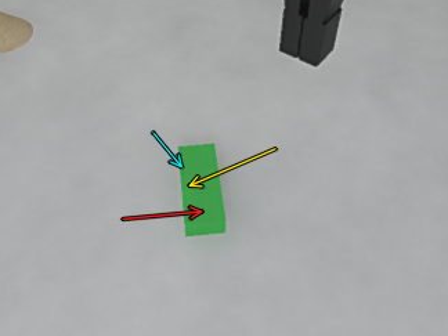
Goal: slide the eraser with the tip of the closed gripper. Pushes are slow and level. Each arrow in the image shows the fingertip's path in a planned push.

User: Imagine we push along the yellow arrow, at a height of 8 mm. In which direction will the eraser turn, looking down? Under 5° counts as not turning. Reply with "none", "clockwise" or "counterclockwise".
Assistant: counterclockwise
